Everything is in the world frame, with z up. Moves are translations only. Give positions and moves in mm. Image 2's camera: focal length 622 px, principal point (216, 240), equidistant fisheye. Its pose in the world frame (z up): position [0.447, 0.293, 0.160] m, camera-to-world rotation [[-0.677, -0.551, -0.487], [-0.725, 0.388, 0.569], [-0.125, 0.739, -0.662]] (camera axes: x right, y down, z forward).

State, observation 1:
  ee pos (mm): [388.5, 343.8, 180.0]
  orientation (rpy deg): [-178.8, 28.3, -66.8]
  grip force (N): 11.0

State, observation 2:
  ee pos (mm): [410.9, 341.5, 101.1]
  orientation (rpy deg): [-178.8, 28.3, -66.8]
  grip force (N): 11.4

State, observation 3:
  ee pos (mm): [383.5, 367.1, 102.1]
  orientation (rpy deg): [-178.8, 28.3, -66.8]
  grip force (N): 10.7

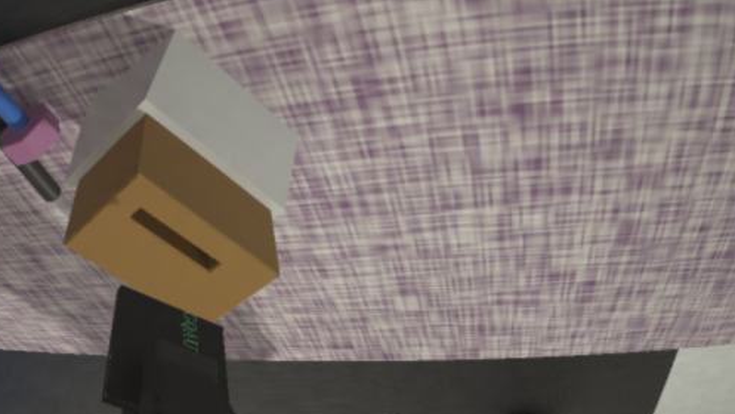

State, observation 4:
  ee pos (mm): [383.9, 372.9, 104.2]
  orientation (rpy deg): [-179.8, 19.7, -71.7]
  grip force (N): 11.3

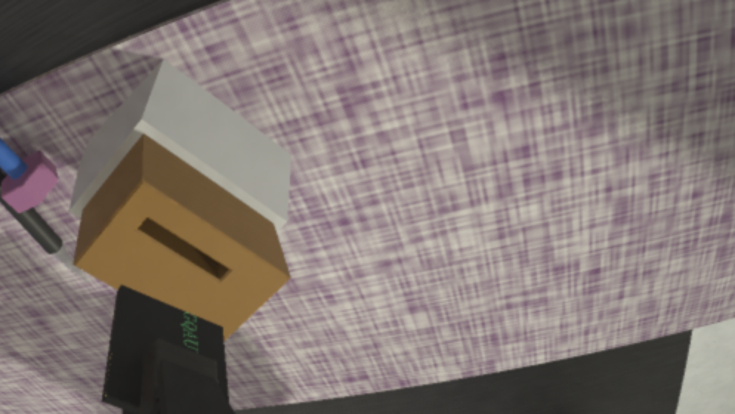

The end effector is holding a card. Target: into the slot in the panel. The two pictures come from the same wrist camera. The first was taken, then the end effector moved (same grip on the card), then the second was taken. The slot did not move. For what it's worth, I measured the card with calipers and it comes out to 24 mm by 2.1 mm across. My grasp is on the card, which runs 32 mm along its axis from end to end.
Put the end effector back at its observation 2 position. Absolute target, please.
[410.9, 341.5, 101.1]
